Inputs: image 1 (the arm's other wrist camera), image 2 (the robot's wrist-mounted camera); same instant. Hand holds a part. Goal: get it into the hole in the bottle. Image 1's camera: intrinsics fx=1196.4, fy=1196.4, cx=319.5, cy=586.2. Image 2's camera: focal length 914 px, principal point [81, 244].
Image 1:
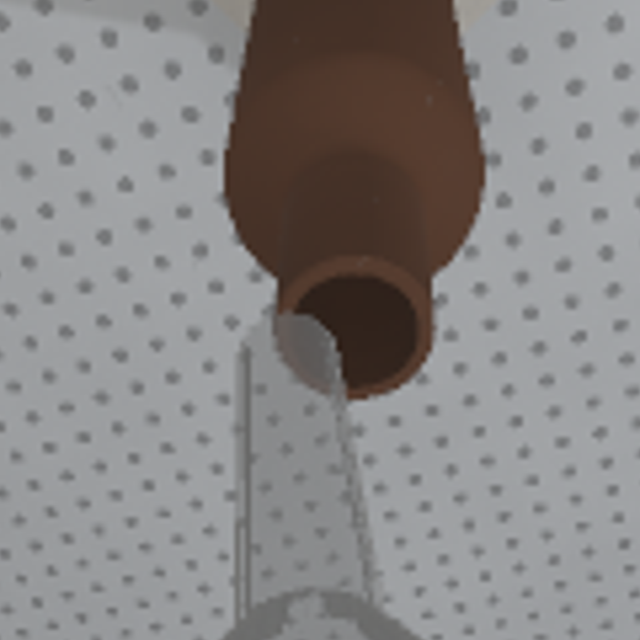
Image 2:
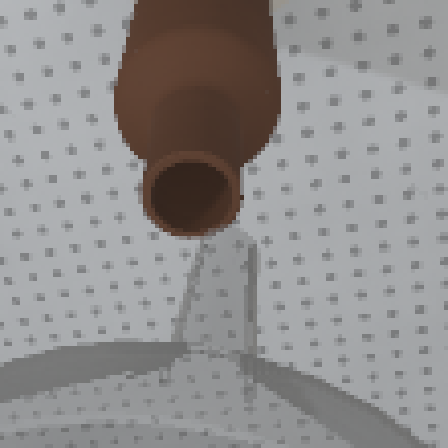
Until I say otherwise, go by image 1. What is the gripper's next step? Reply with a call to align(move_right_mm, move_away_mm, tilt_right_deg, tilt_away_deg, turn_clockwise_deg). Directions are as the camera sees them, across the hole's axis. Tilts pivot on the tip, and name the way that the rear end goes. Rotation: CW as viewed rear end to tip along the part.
align(7.2, 3.6, -5, -5, 0)
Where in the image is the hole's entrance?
[354, 332]
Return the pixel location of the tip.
[287, 354]
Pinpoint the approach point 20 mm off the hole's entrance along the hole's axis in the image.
[354, 434]
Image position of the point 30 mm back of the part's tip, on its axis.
[305, 561]
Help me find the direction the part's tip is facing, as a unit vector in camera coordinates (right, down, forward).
[-0.07, -0.74, 0.67]
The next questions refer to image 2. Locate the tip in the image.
[227, 253]
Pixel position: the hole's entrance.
[191, 197]
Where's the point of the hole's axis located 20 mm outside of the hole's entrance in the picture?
[187, 258]
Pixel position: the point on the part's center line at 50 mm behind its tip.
[198, 437]
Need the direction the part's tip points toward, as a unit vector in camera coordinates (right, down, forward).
[0.21, -0.45, 0.87]
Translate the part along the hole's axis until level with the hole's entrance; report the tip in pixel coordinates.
[227, 219]
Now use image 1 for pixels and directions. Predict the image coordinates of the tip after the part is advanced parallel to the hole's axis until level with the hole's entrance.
[291, 301]
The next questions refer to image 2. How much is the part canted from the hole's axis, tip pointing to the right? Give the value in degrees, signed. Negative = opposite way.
4.5
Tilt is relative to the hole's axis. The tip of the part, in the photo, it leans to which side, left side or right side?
right
